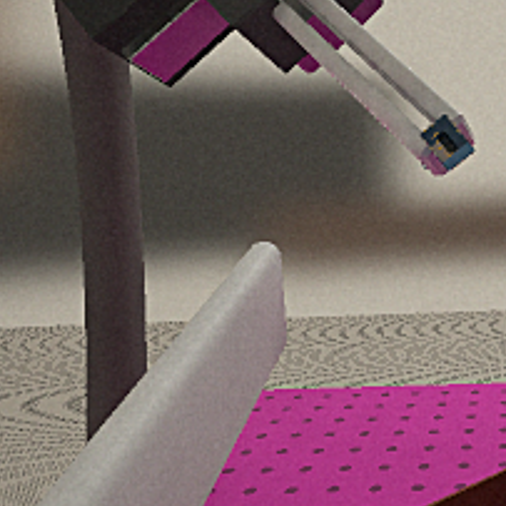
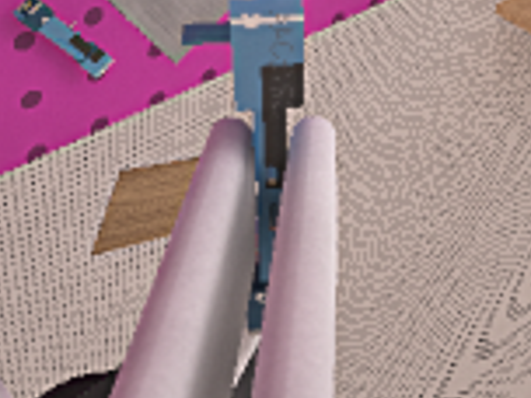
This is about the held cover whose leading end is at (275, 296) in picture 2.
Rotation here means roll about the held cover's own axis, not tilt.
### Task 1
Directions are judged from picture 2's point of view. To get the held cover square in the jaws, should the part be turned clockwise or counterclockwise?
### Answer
clockwise
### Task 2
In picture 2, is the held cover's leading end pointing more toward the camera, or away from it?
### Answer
away
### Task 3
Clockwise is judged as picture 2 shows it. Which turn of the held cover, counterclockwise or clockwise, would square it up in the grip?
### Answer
clockwise
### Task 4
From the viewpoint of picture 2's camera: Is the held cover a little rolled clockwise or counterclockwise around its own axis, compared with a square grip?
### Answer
counterclockwise
